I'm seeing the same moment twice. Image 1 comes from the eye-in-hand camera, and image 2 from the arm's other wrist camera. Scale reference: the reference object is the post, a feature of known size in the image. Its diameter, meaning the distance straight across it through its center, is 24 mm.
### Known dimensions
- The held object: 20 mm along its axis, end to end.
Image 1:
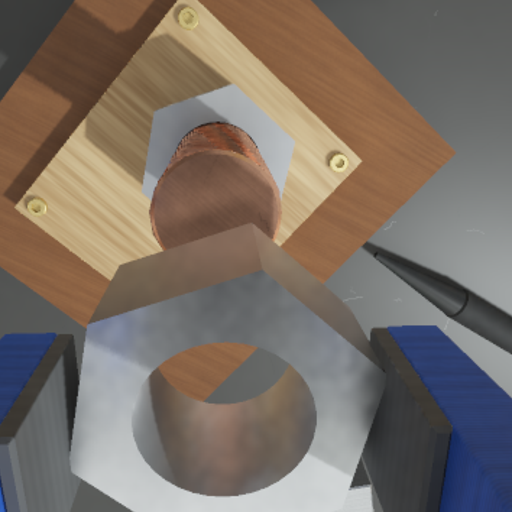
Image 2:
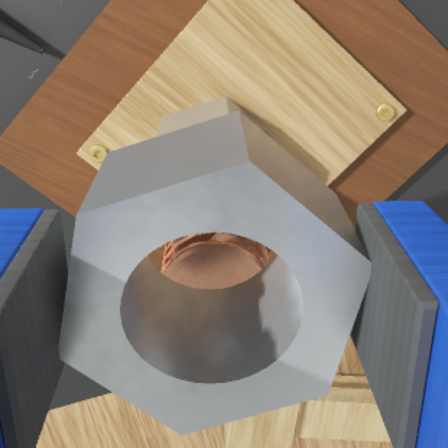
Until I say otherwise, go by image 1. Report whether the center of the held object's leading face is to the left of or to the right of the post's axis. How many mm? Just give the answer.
1 mm right

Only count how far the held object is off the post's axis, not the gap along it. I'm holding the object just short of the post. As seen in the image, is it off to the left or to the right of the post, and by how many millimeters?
To the right, 1 mm

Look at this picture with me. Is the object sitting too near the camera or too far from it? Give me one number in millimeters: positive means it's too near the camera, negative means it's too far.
-20 mm

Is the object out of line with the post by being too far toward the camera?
No

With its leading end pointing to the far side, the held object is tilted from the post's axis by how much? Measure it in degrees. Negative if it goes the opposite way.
0.0
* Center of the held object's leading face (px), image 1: [223, 344]
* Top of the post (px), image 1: [216, 216]
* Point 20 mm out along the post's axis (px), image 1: [215, 255]
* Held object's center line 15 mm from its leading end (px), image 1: [224, 398]
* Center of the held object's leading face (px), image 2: [210, 230]
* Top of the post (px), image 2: [216, 294]
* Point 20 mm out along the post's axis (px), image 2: [218, 375]
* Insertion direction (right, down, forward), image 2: [-0.03, -0.31, 0.95]
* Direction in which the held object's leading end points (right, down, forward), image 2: [-0.03, -0.31, 0.95]
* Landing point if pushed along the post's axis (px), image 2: [210, 205]
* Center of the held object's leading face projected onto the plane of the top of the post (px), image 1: [223, 320]

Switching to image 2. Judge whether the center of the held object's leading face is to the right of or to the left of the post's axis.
Left

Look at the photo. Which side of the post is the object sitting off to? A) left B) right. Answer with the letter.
A

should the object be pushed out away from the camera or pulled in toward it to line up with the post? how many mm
pushed out away from the camera, 20 mm

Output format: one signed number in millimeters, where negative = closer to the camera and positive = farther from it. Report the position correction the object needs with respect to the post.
20
